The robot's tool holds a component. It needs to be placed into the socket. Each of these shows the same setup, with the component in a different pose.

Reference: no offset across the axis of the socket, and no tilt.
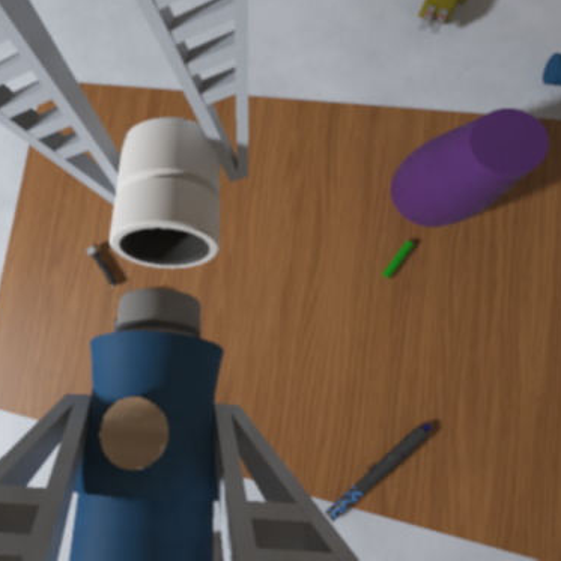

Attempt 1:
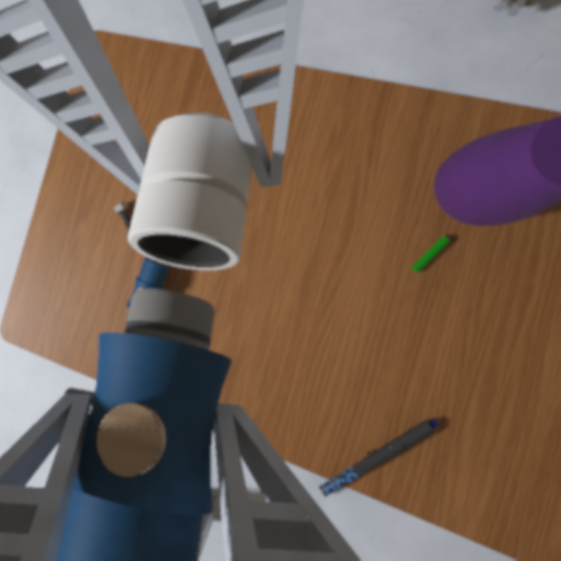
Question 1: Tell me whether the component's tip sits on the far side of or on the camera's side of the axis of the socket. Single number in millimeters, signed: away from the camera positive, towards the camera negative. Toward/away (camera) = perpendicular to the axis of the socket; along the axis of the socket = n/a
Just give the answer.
0
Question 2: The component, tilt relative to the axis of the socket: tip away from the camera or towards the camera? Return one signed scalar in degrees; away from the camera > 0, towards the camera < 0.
0
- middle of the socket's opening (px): (183, 252)

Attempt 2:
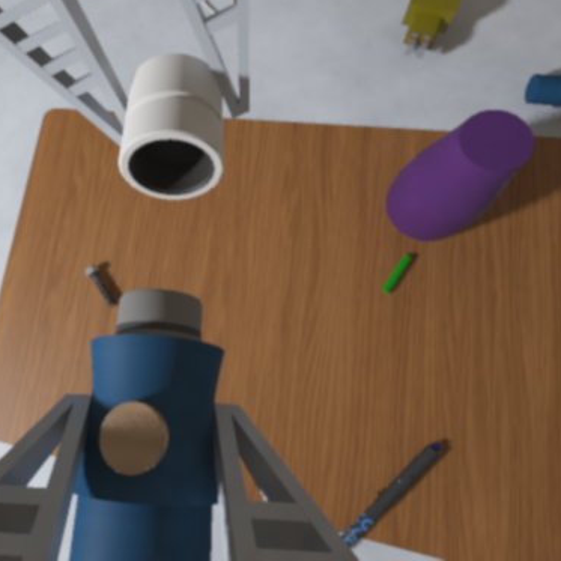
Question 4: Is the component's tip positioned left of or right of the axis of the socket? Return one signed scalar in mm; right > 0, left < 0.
0
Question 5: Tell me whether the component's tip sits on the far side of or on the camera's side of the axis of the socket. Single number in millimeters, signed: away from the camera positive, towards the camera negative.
6
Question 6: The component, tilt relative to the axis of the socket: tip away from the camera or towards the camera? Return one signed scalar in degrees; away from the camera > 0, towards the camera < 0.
-10
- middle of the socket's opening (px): (171, 169)

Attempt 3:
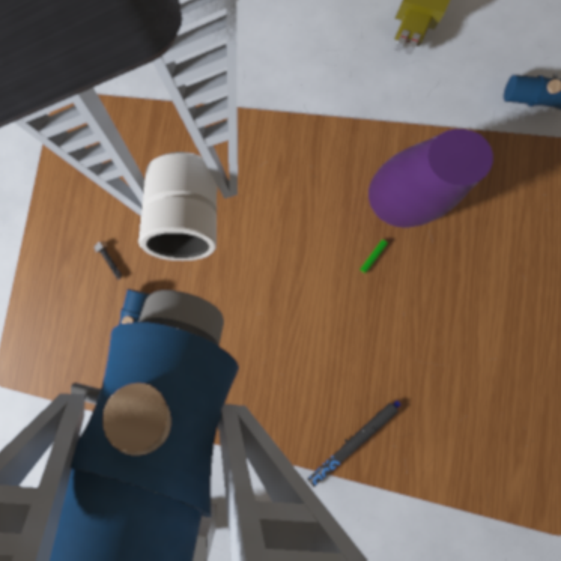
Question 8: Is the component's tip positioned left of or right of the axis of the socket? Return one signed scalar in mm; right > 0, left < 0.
2
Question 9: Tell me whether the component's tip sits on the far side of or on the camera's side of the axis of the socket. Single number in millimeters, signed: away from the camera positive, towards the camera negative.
-31
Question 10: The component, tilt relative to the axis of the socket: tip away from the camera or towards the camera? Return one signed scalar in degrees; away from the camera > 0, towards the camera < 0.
7
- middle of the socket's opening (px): (177, 246)

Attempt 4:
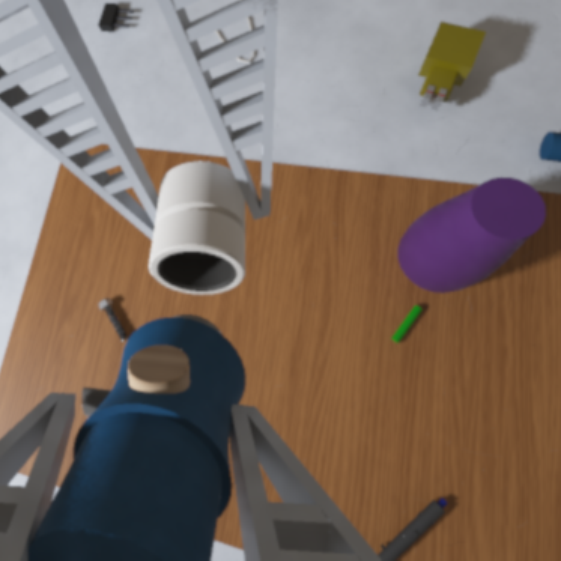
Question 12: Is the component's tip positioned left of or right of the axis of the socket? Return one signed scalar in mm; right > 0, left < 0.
0
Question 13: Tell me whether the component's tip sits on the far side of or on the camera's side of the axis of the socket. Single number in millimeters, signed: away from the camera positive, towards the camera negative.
0
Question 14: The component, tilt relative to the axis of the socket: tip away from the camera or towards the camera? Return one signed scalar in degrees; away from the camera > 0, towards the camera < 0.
33
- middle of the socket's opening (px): (196, 272)

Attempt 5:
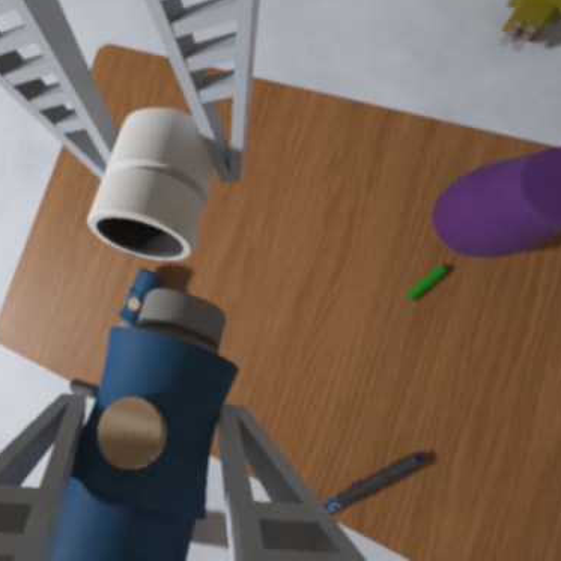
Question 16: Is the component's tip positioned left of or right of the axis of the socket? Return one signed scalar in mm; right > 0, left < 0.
11
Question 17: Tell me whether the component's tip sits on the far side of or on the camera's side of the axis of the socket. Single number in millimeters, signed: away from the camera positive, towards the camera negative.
-2
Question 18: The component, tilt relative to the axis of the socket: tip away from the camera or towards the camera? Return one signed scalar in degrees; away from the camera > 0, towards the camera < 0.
0
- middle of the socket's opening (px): (139, 238)

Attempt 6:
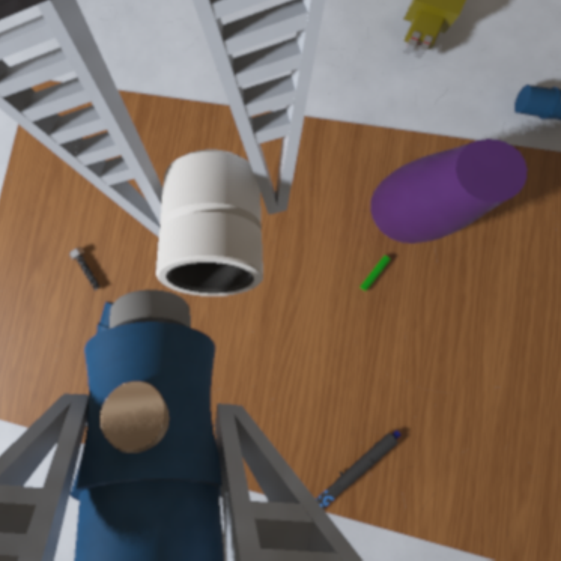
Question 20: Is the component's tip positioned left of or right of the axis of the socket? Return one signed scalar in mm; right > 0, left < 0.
-10
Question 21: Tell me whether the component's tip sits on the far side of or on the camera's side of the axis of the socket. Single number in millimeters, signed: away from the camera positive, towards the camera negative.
-2
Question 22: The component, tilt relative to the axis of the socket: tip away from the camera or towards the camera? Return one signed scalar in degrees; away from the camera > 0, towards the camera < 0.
11
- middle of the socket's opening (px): (209, 279)

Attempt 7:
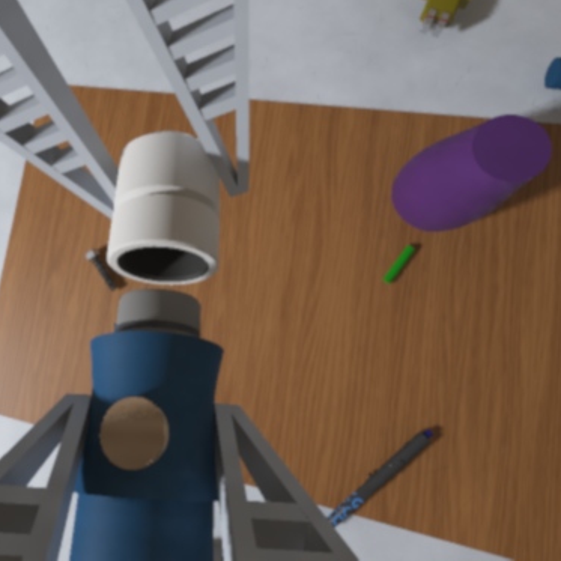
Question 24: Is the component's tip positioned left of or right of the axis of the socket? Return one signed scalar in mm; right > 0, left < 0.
0
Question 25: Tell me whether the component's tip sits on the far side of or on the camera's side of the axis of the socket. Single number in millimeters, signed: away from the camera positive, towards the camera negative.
0
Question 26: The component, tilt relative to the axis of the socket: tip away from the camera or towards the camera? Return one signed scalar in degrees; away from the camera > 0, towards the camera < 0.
0
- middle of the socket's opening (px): (162, 265)
